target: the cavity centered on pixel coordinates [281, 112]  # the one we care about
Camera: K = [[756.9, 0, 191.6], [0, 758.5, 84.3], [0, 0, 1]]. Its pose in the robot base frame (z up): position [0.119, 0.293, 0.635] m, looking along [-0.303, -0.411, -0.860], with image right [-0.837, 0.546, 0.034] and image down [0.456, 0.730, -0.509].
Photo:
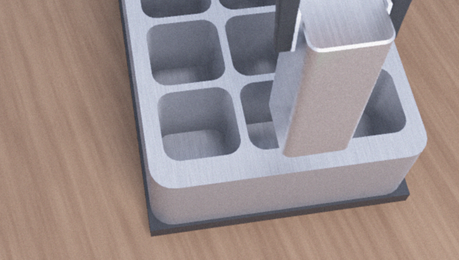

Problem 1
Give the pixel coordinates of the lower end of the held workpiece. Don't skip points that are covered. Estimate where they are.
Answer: [308, 123]
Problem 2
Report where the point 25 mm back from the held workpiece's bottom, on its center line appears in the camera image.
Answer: [316, 96]
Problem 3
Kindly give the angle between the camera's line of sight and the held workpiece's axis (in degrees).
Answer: 29
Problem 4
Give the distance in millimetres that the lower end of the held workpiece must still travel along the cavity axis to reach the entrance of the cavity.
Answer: 35.7 mm
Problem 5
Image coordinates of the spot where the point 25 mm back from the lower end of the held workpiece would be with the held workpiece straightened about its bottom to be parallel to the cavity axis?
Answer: [317, 96]
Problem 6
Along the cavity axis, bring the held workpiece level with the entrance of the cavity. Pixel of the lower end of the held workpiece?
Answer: [296, 155]
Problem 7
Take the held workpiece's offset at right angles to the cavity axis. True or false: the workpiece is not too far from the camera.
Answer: True
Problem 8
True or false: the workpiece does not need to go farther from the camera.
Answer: False
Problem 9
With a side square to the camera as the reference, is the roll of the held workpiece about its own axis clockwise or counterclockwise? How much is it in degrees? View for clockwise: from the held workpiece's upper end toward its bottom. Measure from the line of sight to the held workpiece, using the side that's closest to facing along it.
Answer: 29 deg counterclockwise
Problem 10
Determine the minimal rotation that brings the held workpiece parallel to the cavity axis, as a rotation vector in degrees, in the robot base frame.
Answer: [-1, -1, 0]
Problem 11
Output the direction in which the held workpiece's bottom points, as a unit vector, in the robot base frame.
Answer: [-0.02, 0.01, -1.00]
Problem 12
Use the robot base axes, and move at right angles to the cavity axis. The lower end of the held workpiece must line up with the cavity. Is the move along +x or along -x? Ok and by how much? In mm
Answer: 8.5 mm -x
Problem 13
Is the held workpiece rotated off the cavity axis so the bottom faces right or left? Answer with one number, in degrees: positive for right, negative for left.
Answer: 1
